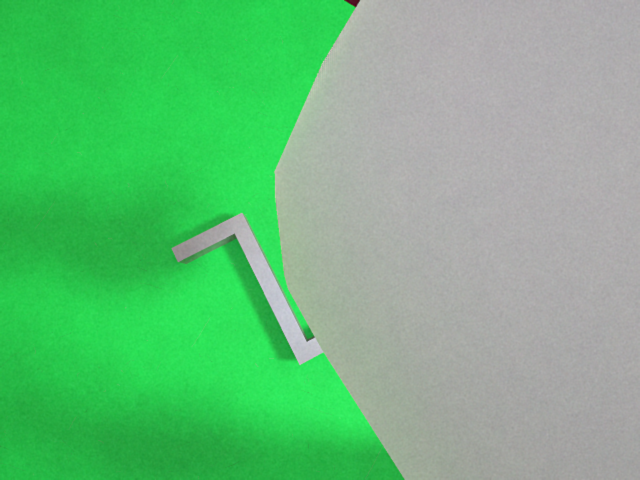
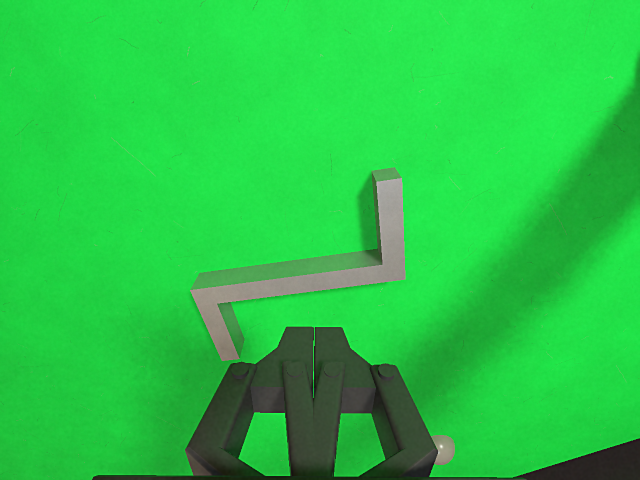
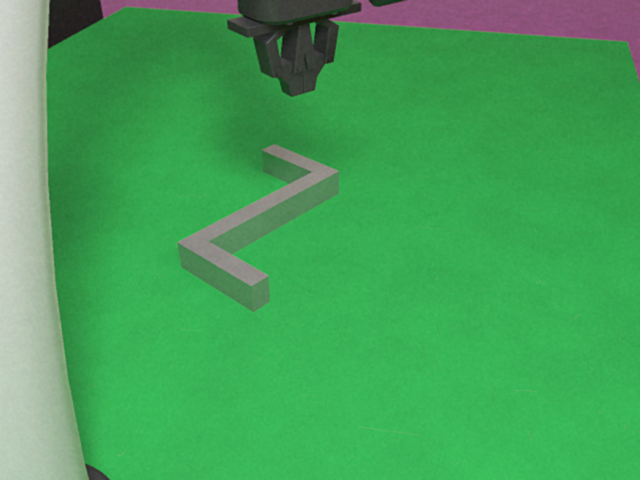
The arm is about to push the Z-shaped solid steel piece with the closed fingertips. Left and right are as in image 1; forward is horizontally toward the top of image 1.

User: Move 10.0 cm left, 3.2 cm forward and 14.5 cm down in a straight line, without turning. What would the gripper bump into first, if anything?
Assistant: The Z-shaped solid steel piece
